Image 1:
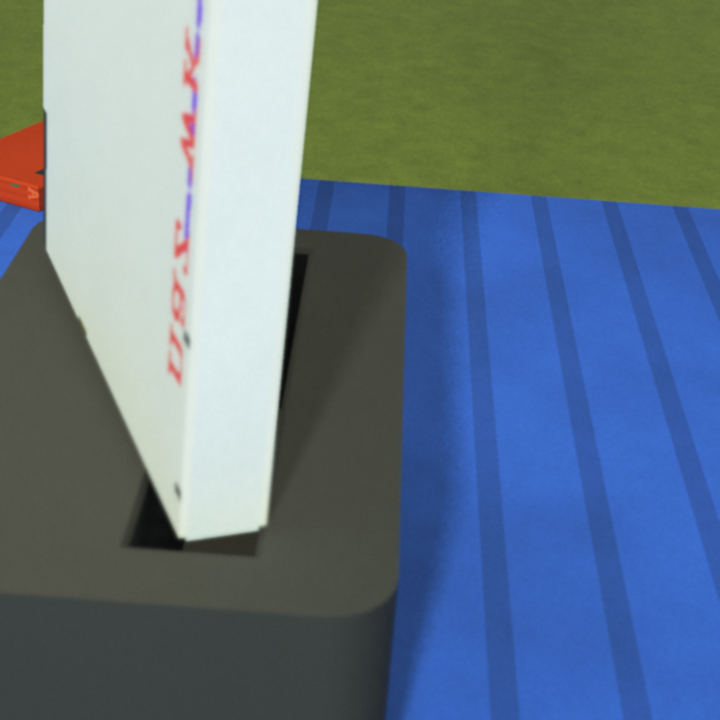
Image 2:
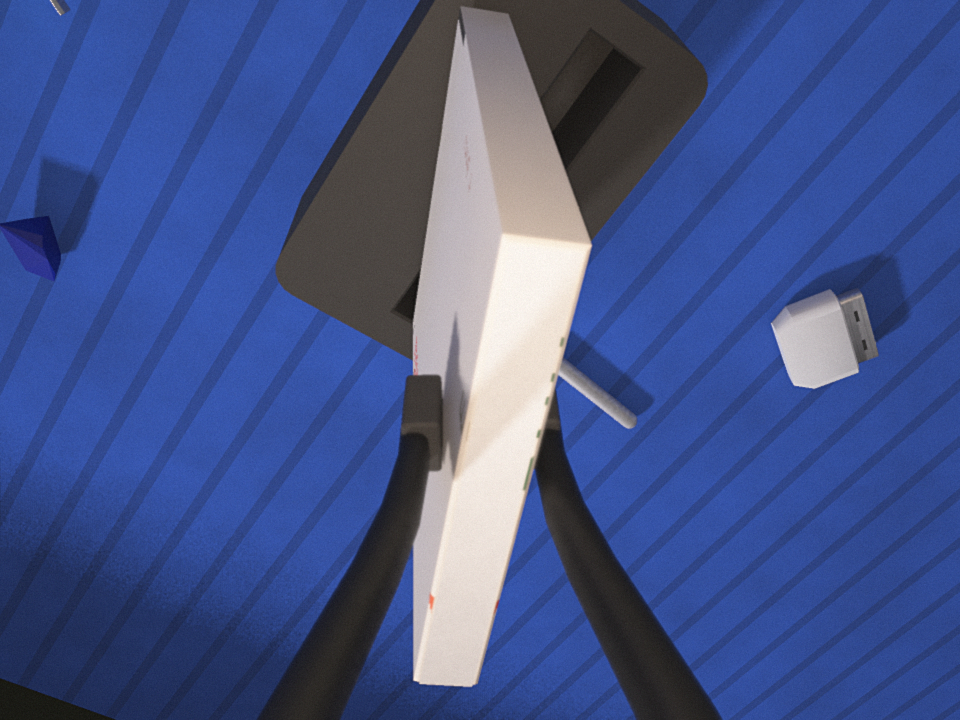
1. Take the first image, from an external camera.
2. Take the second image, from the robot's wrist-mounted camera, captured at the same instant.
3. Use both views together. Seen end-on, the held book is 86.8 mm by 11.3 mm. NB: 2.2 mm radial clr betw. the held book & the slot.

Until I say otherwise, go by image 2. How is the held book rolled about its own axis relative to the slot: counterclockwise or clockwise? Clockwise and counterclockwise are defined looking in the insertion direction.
counterclockwise
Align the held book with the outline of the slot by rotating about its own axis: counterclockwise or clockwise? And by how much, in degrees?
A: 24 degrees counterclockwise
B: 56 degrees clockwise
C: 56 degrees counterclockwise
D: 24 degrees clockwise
D
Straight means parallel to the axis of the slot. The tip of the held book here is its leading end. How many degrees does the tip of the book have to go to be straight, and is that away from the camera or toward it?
2°, away from the camera
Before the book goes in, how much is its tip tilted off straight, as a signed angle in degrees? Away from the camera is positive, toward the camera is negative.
-2°
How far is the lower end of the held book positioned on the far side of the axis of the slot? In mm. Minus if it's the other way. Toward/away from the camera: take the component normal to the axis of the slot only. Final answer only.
-6.0
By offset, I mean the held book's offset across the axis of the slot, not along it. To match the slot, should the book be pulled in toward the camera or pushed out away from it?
Pushed out
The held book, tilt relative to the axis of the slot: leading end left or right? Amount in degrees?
left, 2 degrees
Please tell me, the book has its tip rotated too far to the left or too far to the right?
Too far to the left.
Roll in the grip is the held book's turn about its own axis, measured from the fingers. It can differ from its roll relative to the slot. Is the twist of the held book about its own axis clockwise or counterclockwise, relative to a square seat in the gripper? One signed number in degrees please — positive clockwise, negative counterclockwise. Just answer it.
11
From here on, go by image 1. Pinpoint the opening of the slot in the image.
(235, 369)
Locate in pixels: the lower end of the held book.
(137, 365)
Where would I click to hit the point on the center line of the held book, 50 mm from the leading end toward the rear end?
(150, 37)
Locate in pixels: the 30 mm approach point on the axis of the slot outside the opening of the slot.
(239, 184)
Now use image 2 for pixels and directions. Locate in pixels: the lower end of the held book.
(455, 182)
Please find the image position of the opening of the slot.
(508, 199)
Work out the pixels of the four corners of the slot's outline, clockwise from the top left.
(590, 32), (642, 69), (440, 337), (393, 311)
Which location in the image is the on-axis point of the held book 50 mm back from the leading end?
(465, 274)
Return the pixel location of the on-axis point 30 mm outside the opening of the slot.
(514, 248)
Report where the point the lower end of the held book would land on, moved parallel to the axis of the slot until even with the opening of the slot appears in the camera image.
(456, 180)
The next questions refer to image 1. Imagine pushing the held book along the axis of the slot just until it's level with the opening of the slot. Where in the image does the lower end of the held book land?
(137, 373)
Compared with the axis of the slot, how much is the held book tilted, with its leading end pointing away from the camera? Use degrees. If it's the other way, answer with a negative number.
0
